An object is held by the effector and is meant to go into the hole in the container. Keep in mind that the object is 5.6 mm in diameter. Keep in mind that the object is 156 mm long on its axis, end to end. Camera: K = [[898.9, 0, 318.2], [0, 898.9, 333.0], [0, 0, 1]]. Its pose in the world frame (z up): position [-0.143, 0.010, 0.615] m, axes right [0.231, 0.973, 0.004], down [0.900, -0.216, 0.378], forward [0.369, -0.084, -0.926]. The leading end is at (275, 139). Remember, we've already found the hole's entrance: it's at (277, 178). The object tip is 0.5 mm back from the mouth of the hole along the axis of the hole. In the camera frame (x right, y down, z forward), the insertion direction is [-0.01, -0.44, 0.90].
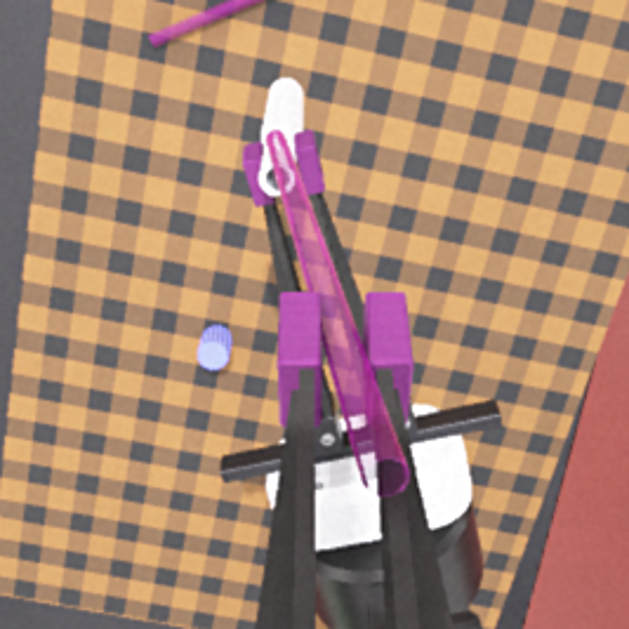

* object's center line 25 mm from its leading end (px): (284, 165)
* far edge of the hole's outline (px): (275, 190)
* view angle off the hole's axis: 16 degrees
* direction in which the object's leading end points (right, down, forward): [-0.12, -0.44, 0.89]
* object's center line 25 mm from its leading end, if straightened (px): (272, 164)
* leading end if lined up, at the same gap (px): (277, 179)
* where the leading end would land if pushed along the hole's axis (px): (275, 139)
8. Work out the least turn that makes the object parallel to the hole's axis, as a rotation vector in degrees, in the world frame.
[6, -2, 0]
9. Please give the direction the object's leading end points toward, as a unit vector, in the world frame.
[-0.10, -0.10, -0.99]
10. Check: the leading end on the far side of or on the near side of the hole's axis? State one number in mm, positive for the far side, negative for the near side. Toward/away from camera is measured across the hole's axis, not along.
-10.9
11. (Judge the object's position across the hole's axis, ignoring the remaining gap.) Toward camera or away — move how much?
10.9 mm away from the camera.
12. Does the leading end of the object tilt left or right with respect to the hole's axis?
left
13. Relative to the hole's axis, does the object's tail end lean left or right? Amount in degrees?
6 degrees right
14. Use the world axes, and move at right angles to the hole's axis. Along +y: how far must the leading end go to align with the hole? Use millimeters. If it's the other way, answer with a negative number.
-2.4
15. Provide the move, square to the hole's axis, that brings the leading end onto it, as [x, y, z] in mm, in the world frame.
[10.7, -2.4, -0.7]
